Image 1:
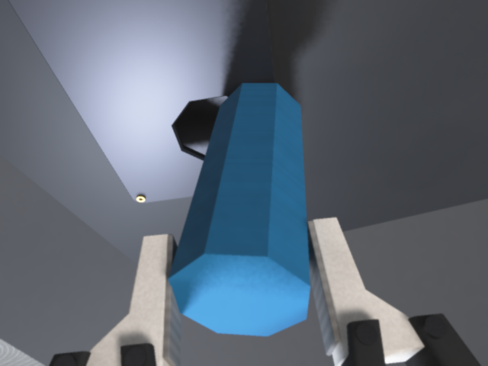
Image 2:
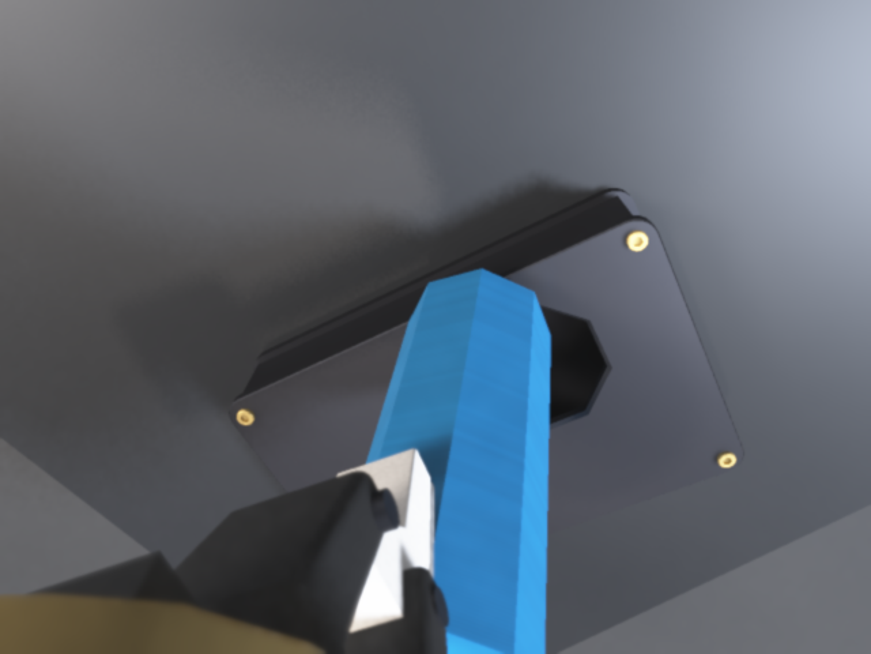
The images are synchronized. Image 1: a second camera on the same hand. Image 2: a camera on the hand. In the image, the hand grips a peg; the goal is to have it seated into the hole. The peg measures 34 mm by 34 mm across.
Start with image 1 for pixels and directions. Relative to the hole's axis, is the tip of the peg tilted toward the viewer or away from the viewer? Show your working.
If it were straight, the peg would be seen about 40° from end-on
It's seen about 30° from end-on
Its tail end leans 40 - 30 = 10° toward the viewer, so its tip points away from the viewer
Final answer: Away
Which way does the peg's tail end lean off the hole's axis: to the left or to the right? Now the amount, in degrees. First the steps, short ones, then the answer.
Tip at (260,119)
50 mm back along its center line: (251,195)
If it were straight, that would be at (270,212)
The difference has a component of 19.4 px to the left
At about 2.95 px/mm, that's 19.4 / 2.95 = 6.6 mm
Its tail end leans asin(6.6 / 50) = 8° that way, so its tip points to the right
Final answer: Left, 8 deg
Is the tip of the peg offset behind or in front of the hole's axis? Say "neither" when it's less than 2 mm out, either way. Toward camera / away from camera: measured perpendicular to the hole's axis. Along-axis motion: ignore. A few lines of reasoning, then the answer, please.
Image 1: tip at (260,119), hole at (217,132)
Image 2: tip at (478,329), hole at (534,372)
Let g be the gap along the axis, d the offset away from image 1's camera, and s the offset to the right in image 1
s ≈ 19.5 mm
In image 1 it looks -5.7 mm out along the axis: 0.66 g + 0.75 d - 0.06 s = -5.7
In image 2 it looks -11.9 mm across the axis (right is positive): 0.99 d - 0.13 s = -11.9
Solving: g = 3.9 mm, d = -9.5 mm
Final answer: In front
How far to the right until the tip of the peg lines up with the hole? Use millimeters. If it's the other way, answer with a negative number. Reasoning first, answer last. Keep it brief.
Tip at (260,119), hole at (217,132)
Gap along the axis ≈ 4.0 mm
Pushed straight in, it lands at (259,114)
Its miss has a component of 43.2 px to the right
Scale that way ≈ 2.21 px/mm
Offset = 43.2 / 2.21 = 19.5 mm
Final answer: -19.5
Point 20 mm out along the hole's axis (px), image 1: (217,163)
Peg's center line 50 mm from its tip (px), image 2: (454,481)
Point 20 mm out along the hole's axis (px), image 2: (541,414)
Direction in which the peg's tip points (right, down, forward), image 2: [0.15, -0.60, 0.78]
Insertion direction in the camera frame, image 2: [0.04, -0.45, 0.89]
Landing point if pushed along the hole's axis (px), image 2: (478,322)
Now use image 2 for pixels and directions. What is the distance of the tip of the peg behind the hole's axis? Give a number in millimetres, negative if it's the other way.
-17.2
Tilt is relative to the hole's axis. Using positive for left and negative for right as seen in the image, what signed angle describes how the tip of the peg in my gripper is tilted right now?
-8°
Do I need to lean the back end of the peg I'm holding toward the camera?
Yes.
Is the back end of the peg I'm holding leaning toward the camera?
No.
